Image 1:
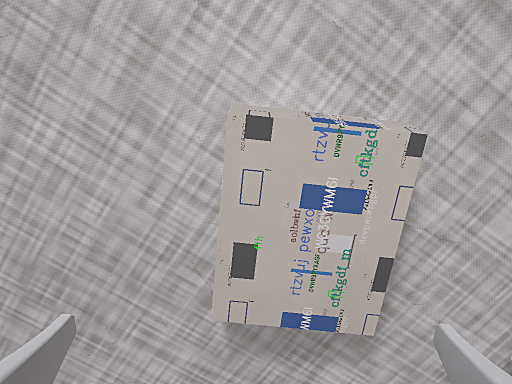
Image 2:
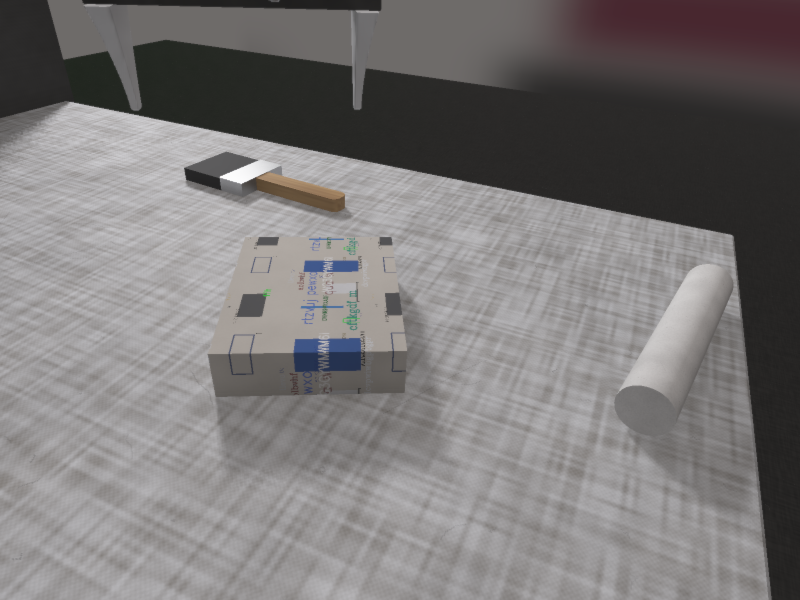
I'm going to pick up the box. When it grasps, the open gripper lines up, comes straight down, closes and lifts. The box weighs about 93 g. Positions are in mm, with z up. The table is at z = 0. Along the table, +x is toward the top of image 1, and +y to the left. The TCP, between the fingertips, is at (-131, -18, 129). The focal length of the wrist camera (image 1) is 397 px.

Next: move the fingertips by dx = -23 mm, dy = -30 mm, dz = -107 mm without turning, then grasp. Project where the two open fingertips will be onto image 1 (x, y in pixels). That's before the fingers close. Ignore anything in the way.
(215, 231) and (404, 235)

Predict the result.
It's held firmly, and lifts cleanly.
